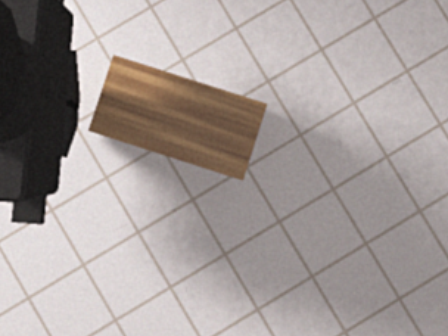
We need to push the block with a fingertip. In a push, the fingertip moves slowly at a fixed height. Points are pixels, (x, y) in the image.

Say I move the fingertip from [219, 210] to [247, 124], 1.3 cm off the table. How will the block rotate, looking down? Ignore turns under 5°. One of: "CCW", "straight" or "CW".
CCW
